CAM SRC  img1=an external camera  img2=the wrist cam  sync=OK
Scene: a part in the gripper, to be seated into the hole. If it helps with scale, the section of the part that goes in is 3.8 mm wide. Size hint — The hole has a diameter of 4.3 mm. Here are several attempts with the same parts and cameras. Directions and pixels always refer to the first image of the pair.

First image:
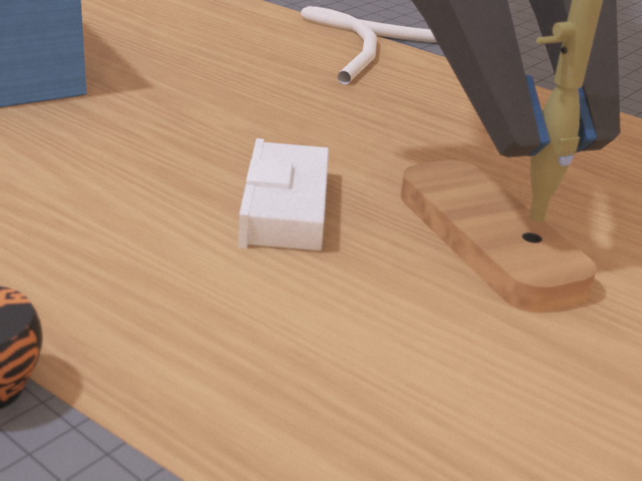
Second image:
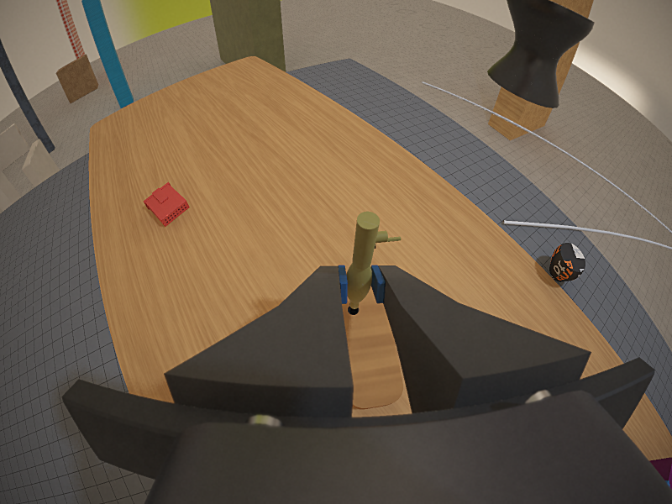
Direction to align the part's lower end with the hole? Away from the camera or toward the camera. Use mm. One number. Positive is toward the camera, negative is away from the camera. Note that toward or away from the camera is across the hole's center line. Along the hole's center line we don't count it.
0.0
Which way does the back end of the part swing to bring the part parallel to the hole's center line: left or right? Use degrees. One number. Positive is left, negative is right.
0
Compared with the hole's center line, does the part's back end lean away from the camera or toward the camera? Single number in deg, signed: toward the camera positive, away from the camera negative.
0

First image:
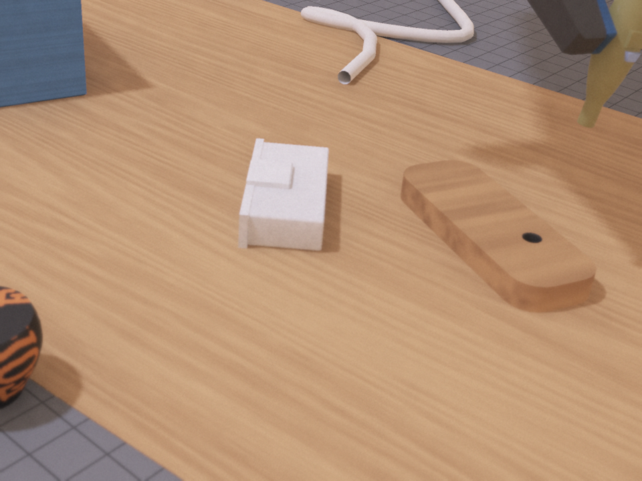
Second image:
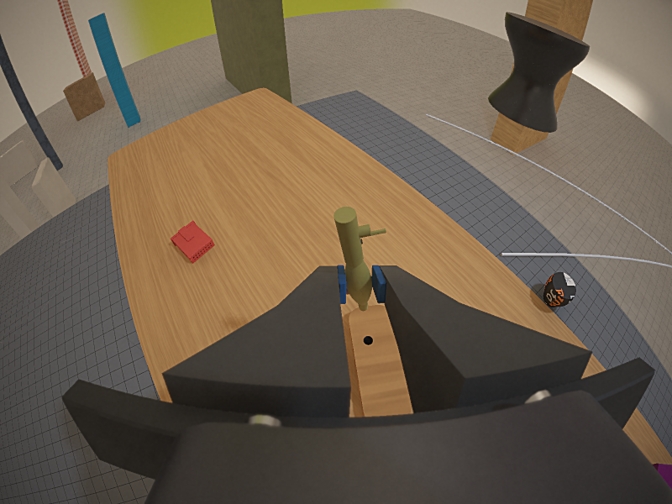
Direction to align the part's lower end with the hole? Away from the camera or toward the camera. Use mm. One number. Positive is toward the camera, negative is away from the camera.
-0.2
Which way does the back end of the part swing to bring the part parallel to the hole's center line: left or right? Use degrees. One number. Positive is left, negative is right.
+8
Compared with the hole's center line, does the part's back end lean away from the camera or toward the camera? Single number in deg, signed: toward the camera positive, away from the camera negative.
-5

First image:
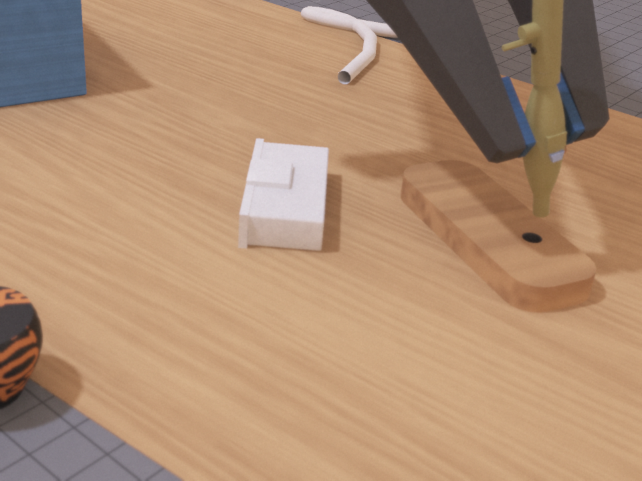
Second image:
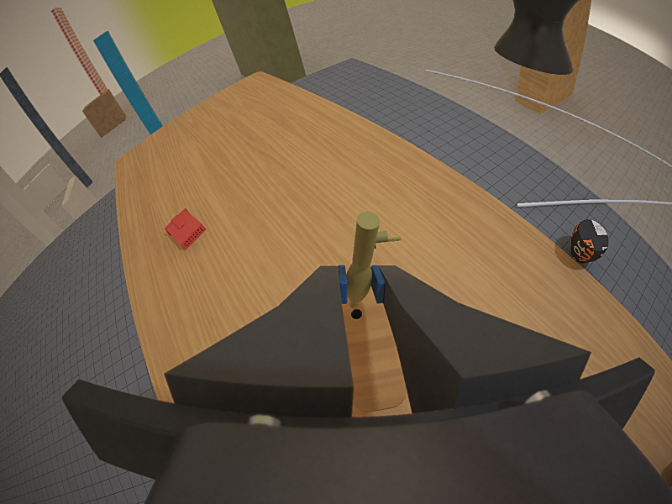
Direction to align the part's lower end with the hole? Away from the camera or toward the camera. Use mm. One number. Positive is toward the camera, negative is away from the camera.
-0.9
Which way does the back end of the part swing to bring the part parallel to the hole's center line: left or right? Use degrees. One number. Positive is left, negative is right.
-9
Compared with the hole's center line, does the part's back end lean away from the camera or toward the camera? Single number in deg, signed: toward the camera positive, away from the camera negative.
+7

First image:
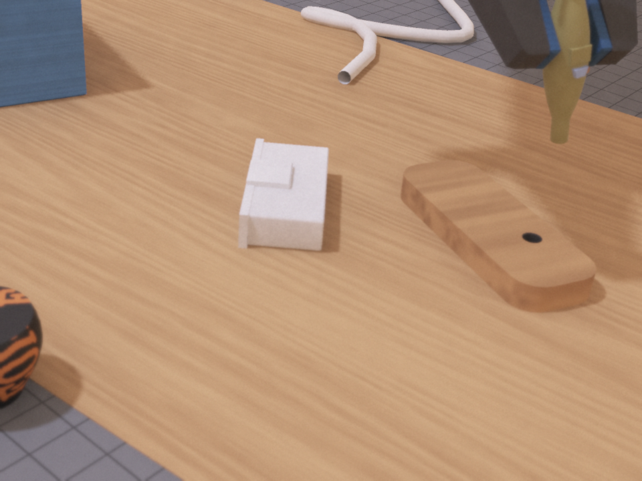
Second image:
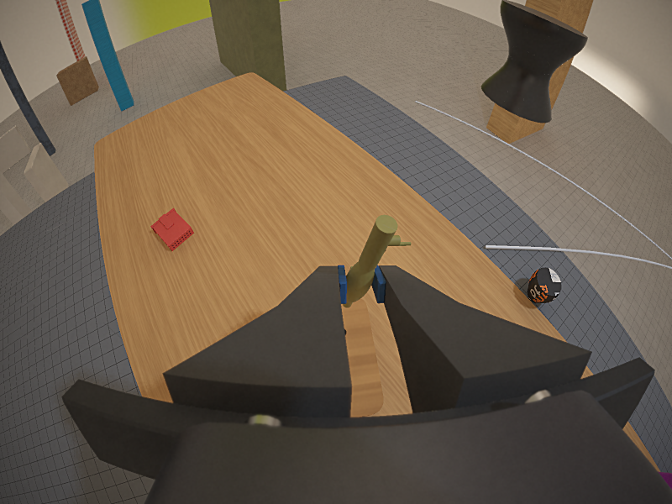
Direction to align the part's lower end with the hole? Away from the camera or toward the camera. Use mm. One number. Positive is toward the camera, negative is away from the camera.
-3.4
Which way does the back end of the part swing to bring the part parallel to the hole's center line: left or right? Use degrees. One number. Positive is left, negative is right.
-8
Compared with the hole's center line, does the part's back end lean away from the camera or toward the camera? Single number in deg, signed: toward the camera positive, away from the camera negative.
+4
